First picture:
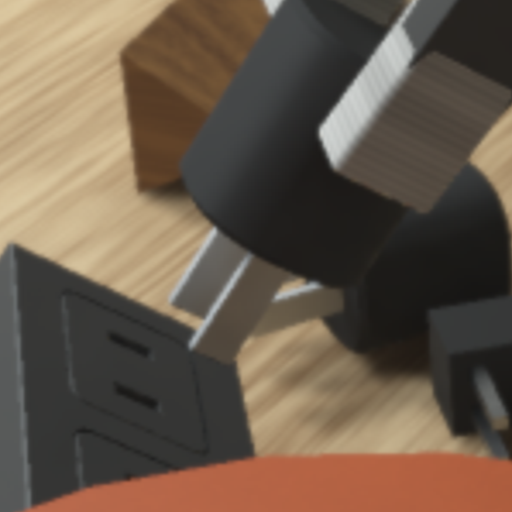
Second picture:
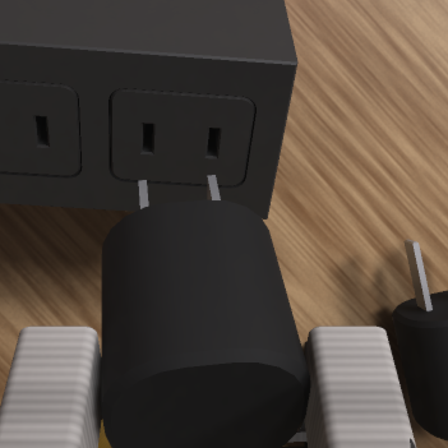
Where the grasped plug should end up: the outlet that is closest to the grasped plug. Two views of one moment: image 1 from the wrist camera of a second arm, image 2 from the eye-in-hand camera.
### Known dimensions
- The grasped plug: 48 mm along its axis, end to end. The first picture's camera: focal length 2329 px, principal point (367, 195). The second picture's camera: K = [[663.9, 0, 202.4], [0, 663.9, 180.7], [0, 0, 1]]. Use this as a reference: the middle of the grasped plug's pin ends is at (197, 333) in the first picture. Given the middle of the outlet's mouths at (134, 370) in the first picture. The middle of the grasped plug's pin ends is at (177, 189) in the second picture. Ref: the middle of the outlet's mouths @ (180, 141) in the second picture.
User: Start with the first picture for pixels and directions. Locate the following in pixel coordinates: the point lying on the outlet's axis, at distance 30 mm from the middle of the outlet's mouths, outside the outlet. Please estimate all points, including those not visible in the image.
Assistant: (252, 207)

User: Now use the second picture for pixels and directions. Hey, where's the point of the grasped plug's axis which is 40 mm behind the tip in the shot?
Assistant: (202, 371)

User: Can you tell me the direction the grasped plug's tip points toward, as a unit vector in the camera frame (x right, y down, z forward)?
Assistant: [-0.12, -0.63, 0.77]

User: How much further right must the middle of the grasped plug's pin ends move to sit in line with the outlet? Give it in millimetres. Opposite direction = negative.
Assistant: 0.1

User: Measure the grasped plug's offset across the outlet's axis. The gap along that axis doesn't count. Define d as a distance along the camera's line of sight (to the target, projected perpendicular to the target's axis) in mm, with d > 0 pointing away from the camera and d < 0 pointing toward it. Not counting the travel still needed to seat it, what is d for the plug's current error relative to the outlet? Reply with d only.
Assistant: 4.4

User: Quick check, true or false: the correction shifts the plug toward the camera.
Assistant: True

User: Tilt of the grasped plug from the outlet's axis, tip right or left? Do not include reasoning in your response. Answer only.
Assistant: left

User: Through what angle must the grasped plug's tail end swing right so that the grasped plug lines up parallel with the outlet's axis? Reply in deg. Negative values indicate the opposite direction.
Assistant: -7

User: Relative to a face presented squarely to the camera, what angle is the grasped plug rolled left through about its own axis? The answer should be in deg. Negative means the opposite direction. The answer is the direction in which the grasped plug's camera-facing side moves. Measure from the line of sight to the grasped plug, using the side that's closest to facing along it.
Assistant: -4

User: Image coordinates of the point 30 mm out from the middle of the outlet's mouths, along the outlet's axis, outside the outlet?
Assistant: (175, 252)

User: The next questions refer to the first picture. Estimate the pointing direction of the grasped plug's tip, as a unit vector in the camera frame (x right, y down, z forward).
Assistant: [-0.53, 0.81, 0.24]

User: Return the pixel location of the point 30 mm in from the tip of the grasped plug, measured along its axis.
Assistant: (312, 155)

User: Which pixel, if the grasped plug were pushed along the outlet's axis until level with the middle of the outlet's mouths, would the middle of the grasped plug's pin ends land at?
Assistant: (161, 383)

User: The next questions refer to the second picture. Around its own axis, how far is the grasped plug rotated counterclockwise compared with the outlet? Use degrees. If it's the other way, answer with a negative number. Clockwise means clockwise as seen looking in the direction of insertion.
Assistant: 5

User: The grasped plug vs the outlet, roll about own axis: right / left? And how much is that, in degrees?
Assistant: left, 5°

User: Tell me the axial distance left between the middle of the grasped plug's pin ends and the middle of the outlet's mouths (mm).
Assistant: 9.4 mm

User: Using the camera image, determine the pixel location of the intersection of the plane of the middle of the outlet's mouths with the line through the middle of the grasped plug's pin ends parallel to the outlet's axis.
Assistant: (178, 159)

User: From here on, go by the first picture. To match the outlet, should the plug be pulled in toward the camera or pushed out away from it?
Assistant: Pulled in

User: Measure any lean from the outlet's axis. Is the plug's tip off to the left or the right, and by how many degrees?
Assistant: The right, 3°

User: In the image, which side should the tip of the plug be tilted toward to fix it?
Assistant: Left
